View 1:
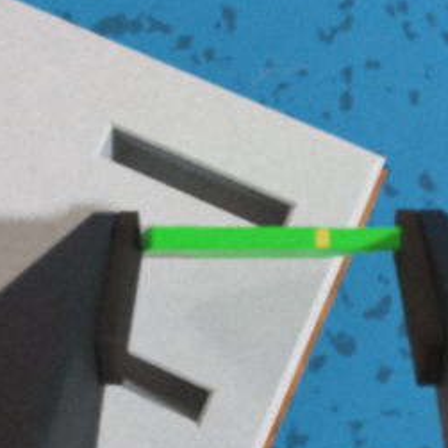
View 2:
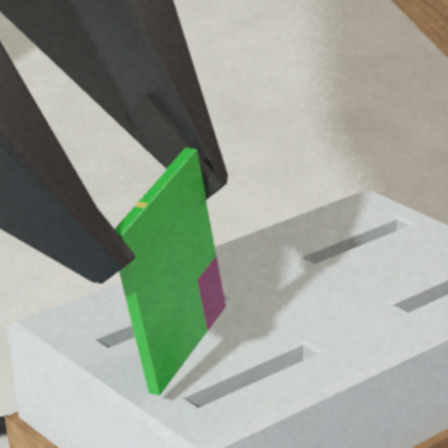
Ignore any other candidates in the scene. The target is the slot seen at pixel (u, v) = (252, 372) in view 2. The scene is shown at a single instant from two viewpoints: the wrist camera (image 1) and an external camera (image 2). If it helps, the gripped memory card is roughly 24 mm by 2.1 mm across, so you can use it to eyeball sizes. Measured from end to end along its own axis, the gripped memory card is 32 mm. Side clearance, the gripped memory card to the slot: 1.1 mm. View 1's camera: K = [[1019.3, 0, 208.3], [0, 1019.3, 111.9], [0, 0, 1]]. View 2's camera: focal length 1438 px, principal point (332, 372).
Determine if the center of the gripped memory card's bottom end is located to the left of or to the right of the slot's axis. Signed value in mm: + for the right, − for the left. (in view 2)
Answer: -10
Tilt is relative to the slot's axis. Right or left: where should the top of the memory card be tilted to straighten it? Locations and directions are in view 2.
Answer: right
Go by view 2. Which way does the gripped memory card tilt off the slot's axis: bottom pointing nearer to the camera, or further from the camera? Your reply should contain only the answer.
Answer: further
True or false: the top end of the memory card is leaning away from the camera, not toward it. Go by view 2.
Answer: False
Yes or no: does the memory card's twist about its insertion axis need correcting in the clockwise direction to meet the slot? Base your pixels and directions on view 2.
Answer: Yes
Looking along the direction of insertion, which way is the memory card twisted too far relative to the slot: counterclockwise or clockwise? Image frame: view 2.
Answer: counterclockwise
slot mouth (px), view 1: (193, 179)
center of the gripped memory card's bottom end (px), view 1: (227, 250)
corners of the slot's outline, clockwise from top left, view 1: (111, 125), (291, 205), (278, 235), (97, 154)
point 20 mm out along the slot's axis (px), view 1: (181, 156)
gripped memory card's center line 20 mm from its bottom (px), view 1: (255, 243)
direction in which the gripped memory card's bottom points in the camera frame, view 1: [-0.13, 0.17, 0.98]
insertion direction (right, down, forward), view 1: [0.06, 0.19, 0.98]
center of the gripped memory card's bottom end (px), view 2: (188, 349)
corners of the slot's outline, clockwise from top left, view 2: (182, 395), (303, 342), (319, 351), (198, 405)
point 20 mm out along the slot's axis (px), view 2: (248, 267)
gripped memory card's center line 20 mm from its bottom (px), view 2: (168, 252)
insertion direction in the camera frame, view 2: [0.00, 0.85, 0.52]
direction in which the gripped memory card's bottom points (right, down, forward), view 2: [0.10, 0.75, 0.65]
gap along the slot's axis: 5 mm
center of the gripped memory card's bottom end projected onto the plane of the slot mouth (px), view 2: (190, 373)
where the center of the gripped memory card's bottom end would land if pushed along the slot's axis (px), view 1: (228, 252)
